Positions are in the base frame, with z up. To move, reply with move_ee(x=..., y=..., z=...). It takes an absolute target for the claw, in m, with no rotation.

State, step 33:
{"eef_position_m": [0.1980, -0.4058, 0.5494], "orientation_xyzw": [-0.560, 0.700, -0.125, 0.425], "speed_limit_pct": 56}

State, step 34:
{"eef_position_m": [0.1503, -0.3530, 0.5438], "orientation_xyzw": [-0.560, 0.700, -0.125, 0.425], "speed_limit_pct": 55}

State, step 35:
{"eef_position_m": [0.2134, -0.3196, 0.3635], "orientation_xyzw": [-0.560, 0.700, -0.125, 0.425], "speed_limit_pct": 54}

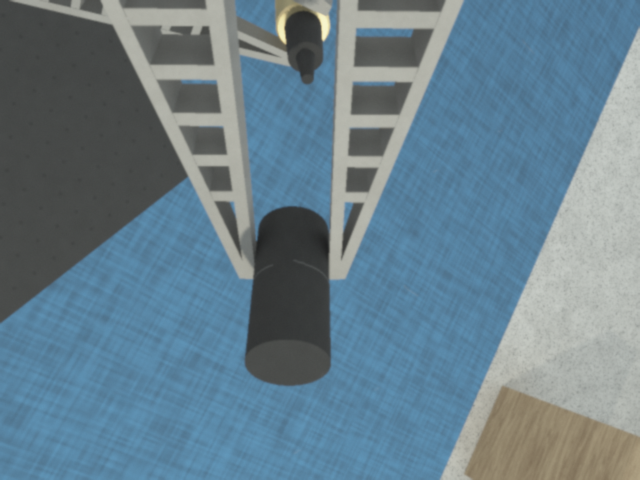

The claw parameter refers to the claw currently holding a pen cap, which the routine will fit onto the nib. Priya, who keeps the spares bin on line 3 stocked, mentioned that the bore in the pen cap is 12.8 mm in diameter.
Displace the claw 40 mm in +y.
move_ee(x=0.2134, y=-0.2796, z=0.3635)

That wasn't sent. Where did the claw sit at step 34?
[0.1503, -0.3530, 0.5438]

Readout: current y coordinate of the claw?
-0.3196
